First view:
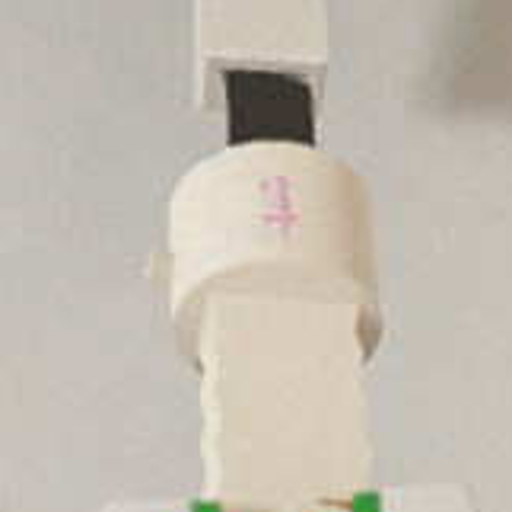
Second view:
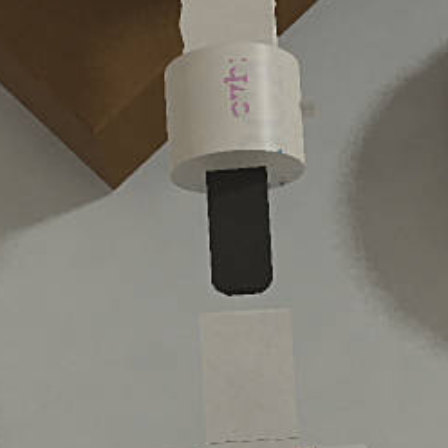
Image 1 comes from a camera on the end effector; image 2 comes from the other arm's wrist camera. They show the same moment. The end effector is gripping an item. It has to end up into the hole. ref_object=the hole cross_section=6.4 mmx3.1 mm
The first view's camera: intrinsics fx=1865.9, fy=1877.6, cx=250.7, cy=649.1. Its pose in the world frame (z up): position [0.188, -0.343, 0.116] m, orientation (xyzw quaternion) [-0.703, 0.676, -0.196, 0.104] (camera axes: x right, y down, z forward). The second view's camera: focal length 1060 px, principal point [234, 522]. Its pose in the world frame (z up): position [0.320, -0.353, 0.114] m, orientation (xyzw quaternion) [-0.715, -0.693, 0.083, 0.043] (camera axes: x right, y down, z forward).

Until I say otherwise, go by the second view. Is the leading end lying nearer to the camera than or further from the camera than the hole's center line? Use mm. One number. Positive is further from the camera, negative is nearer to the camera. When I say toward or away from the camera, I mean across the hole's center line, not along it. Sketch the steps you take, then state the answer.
The second view: leading end at [243, 291], hole at [245, 316]
The first view: leading end at [265, 91], hole at [261, 87]
Let g be the gap along the axis, d the offset away from the second view's camera, and s the offset to the right in the second view
s ≈ 0.0 mm
In the second view it looks 2.4 mm out along the axis: 0.98 g - 0.22 d = 2.4
In the first view it looks 0.2 mm out along the axis: 0.65 g + 0.75 d - 0.11 s = 0.2
Solving: g = 2.1 mm, d = -1.6 mm
=> -1.6
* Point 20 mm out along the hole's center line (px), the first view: [272, 294]
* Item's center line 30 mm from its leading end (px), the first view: [282, 422]
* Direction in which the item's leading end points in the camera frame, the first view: [-0.03, -0.84, 0.54]
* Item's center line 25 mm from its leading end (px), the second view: [230, 46]
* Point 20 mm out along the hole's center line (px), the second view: [234, 122]
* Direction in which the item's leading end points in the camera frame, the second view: [0.06, 1.00, -0.03]
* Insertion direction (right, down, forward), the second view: [0.06, 1.00, -0.03]
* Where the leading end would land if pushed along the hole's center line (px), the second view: [245, 312]
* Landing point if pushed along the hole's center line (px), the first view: [264, 71]
